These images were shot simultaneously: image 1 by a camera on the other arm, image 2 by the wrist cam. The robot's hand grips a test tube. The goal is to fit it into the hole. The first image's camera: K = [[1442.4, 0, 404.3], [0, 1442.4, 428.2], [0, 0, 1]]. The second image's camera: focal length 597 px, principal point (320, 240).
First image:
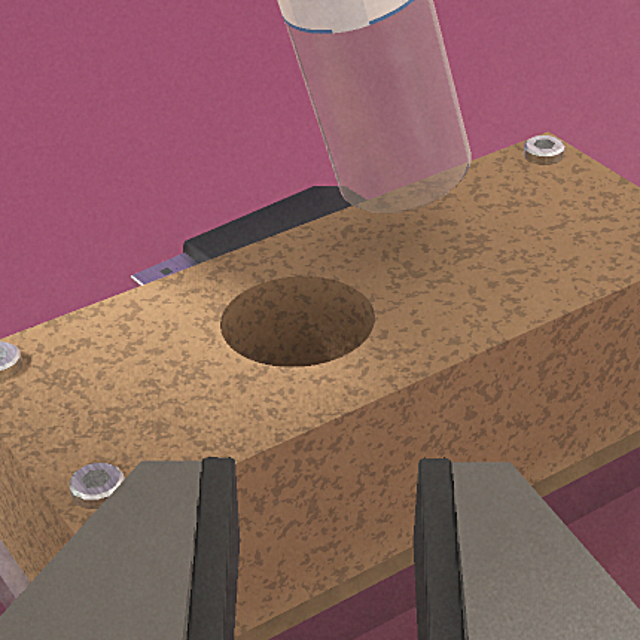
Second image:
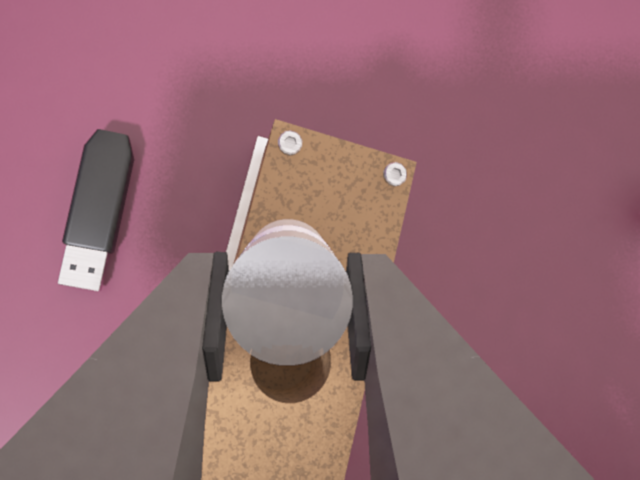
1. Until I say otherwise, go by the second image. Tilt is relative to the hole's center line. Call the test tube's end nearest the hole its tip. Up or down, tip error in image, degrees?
Up 11°
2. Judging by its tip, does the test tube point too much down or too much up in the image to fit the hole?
up
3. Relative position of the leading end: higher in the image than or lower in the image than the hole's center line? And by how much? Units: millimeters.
26.0 mm higher
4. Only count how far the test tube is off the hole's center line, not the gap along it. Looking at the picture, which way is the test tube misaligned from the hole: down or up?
Up
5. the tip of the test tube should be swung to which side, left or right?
left
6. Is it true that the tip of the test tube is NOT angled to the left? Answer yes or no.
yes
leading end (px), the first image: (406, 176)
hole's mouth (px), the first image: (297, 319)
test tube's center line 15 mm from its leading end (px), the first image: (380, 86)
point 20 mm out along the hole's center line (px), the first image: (287, 193)
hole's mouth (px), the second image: (291, 361)
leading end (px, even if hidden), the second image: (287, 258)
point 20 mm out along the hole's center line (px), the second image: (303, 369)
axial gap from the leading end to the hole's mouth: 10.0 mm
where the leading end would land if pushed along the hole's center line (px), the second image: (282, 261)
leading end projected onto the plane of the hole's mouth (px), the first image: (407, 234)
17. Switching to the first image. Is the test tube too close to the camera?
No.
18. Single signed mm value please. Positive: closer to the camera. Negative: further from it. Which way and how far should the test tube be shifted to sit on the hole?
20.4
